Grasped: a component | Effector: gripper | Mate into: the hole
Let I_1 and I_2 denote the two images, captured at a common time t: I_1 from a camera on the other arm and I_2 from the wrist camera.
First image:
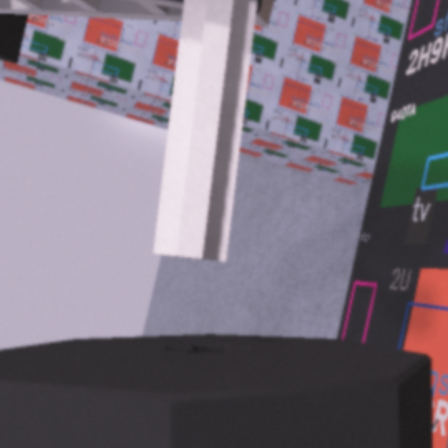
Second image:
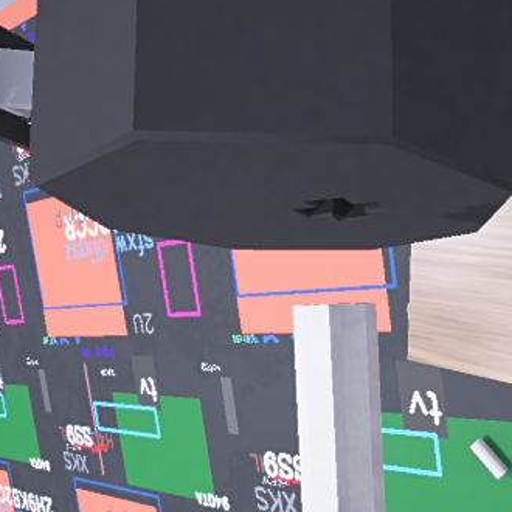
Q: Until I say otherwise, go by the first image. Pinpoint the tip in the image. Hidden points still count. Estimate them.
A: [189, 257]

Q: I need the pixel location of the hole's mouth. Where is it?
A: [208, 348]

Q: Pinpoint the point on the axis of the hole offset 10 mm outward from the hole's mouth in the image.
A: [208, 261]

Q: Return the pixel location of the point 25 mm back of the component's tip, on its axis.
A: [215, 45]

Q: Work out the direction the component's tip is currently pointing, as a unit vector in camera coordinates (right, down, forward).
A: [-0.12, 0.99, -0.02]

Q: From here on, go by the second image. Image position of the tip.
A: [334, 304]

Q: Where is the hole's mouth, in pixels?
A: [341, 210]

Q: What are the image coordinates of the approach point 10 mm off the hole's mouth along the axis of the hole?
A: [341, 301]

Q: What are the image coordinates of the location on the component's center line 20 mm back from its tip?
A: [343, 494]

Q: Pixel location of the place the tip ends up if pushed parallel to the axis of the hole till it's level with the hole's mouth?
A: [334, 205]

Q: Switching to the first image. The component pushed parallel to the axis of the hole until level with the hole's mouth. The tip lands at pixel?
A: [189, 348]

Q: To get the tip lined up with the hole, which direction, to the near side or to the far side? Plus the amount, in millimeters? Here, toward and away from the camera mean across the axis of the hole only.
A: near side, 0.3 mm

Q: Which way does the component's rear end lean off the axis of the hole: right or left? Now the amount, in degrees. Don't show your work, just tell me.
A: right, 7°
